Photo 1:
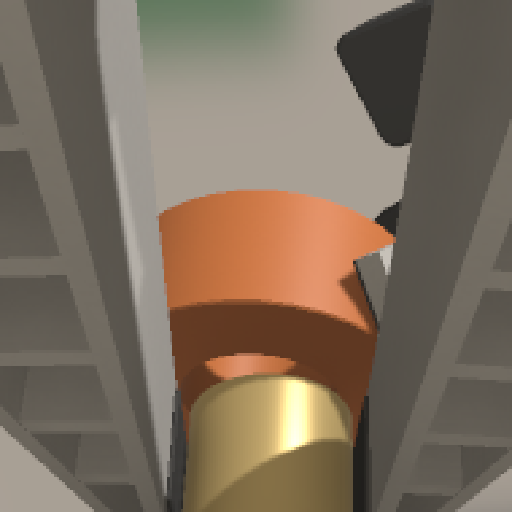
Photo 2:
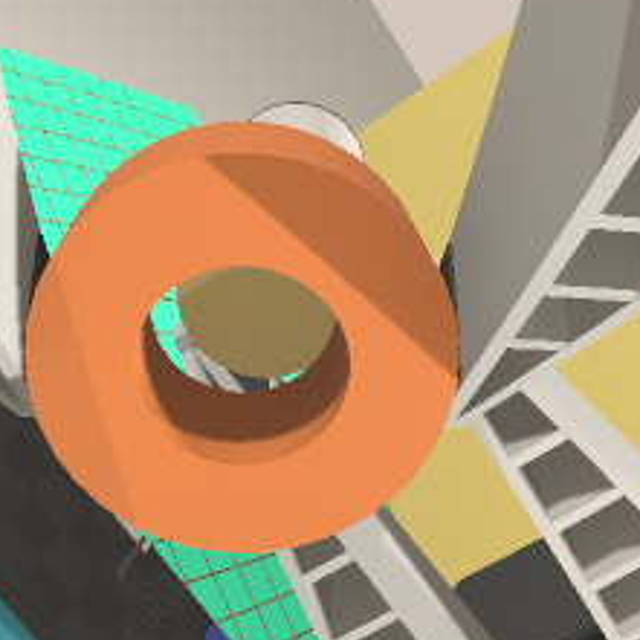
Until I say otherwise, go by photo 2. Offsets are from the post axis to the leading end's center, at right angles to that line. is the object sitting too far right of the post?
no
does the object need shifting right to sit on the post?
yes
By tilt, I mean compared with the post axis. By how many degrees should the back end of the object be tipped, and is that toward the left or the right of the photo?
5°, toward the left.
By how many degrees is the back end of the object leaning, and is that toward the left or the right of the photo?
5°, toward the right.
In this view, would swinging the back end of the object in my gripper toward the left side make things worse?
No
